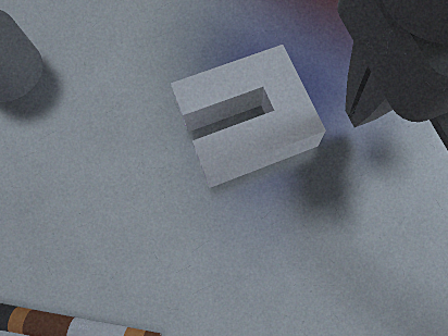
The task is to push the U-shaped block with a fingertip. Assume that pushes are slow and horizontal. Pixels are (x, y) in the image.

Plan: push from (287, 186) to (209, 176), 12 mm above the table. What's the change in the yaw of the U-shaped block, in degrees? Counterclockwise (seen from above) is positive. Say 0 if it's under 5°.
-15
